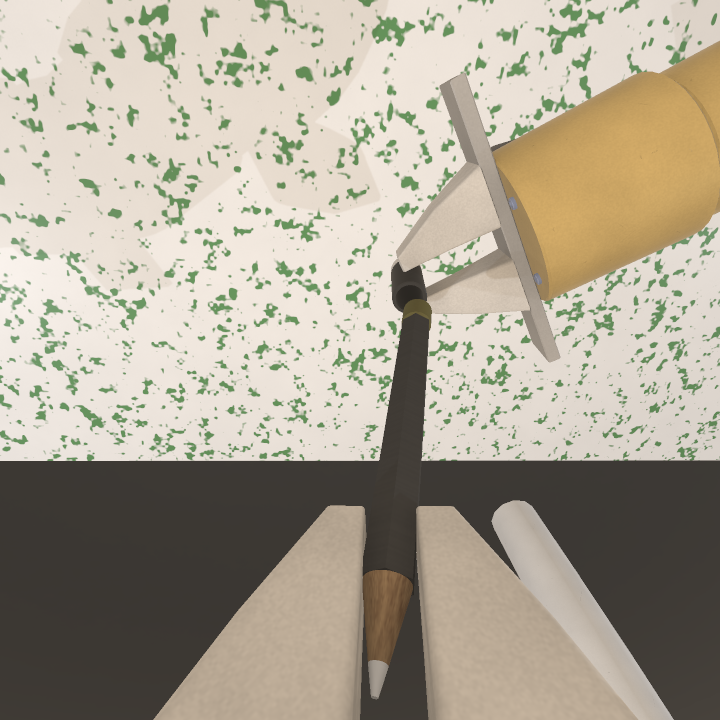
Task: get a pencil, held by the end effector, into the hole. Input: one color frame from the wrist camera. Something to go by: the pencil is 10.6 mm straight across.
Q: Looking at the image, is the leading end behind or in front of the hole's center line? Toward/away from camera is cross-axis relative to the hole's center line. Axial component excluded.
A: In front
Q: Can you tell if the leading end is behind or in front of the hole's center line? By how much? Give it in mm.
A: In front, 5 mm
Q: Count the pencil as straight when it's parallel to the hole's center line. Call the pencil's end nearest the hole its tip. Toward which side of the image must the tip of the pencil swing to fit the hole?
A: Left
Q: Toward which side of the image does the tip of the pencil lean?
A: Right
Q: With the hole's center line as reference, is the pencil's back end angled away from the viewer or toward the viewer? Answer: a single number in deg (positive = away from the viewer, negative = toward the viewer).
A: 1.3
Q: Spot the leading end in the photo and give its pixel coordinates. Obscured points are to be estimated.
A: (417, 310)
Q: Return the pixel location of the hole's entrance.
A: (409, 298)
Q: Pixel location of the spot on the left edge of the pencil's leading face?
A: (406, 311)
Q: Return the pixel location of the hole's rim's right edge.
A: (423, 295)
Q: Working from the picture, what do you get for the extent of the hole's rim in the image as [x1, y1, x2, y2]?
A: [395, 285, 423, 311]
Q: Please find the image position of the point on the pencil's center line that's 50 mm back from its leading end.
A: (408, 392)
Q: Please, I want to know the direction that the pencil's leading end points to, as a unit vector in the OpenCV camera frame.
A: [0.16, -0.56, 0.81]
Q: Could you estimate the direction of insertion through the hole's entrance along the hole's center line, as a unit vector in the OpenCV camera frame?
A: [0.05, -0.52, 0.85]
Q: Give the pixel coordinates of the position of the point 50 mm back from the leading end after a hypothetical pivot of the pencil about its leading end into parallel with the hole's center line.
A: (430, 386)
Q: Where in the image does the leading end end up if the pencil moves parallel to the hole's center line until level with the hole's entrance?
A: (413, 287)
